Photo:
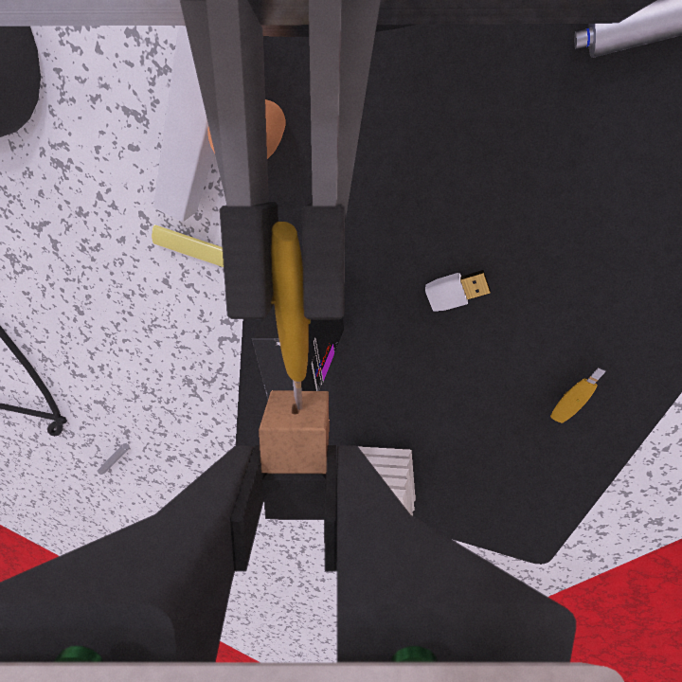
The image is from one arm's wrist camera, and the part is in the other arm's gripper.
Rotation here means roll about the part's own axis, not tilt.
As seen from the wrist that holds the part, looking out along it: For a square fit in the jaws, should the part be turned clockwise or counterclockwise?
Clockwise
